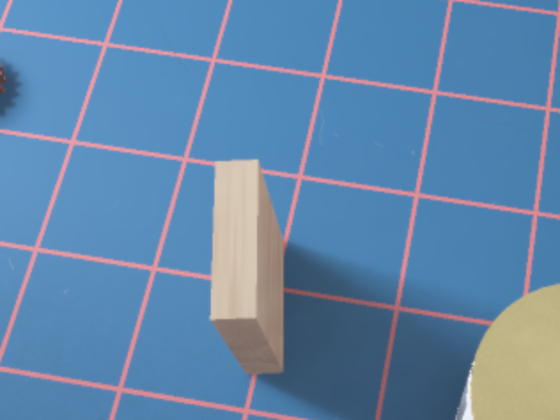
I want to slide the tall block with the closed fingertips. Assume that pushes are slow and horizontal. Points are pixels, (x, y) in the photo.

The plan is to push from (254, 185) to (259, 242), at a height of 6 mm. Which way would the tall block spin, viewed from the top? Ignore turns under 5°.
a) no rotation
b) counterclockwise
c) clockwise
a

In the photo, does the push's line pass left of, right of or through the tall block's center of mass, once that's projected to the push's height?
Through it
